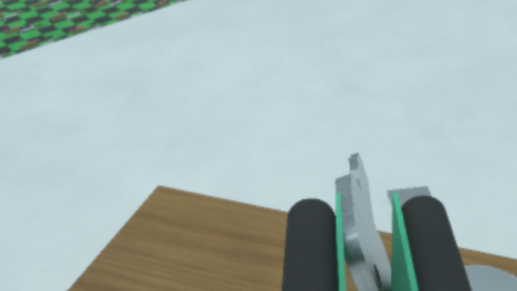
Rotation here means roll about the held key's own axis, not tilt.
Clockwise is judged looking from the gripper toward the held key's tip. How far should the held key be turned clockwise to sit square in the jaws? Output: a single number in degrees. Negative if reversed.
20

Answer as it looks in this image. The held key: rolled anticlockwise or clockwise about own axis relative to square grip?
anticlockwise

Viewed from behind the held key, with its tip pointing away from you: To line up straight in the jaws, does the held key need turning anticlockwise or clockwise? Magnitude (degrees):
clockwise, 20°

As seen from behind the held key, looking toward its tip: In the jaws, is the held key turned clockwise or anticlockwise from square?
anticlockwise
